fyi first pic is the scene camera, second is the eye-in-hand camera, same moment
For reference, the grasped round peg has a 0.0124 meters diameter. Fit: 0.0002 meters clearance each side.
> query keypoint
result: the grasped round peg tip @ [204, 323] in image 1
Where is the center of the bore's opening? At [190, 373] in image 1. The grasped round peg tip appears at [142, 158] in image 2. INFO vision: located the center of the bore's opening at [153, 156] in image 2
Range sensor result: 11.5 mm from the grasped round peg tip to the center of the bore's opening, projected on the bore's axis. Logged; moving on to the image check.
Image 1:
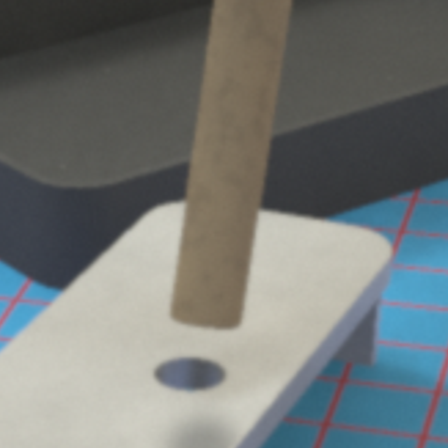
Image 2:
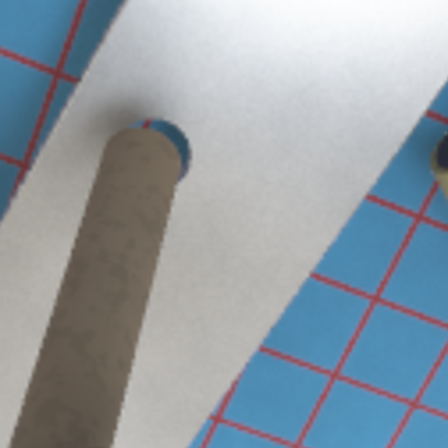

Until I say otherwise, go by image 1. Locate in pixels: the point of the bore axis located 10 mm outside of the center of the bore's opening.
[191, 322]
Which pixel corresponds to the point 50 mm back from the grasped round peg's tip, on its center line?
[249, 24]
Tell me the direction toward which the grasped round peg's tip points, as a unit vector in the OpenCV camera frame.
[-0.10, 0.96, 0.28]
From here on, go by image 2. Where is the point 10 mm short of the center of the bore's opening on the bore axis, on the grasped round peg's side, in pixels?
[153, 176]
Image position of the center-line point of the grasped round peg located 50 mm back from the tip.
[81, 376]
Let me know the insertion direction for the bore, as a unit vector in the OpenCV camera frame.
[0.00, -0.51, 0.86]
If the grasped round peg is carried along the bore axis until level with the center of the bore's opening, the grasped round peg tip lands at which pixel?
[142, 136]
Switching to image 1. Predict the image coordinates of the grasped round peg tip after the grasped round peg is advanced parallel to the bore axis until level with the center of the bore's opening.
[202, 382]
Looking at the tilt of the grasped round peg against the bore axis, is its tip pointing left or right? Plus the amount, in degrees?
Left, 6°
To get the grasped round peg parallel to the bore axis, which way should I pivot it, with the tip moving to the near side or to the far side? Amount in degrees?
Far side, 18°
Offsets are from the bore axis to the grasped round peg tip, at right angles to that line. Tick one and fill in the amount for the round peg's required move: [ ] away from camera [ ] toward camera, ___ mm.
Away from camera, 3.0 mm
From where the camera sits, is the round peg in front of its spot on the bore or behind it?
in front
